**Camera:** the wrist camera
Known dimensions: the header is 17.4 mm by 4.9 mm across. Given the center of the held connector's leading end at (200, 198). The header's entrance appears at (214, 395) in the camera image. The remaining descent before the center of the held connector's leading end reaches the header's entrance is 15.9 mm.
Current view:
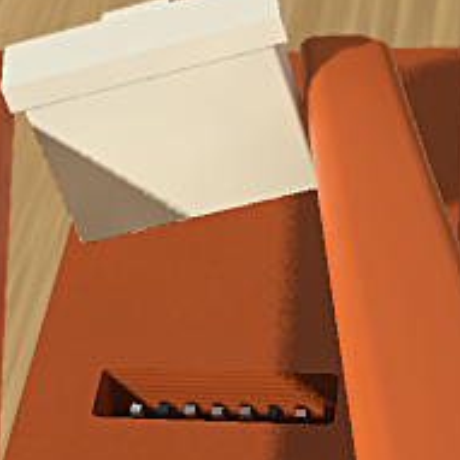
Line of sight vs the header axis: 44°

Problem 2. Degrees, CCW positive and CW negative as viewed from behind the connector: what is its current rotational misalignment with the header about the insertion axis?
11°

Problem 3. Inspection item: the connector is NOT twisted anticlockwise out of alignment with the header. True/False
False
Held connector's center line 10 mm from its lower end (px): (156, 83)
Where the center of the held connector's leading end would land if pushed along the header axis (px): (232, 364)

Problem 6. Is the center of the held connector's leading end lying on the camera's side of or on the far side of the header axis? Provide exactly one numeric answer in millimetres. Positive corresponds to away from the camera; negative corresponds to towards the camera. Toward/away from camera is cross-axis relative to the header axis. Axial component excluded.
+2.8

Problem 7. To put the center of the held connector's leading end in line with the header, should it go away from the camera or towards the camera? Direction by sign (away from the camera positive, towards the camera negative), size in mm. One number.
-2.8

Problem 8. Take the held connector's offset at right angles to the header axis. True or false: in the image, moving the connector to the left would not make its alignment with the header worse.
True

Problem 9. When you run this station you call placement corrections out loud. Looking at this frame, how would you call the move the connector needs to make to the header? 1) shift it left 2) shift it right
1

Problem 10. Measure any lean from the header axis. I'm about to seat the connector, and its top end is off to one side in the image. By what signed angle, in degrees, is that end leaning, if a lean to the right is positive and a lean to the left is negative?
-8°

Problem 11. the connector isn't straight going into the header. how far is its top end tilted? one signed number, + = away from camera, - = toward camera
+3°

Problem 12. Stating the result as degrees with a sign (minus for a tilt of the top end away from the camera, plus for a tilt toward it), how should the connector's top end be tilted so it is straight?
+3°
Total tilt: 8°
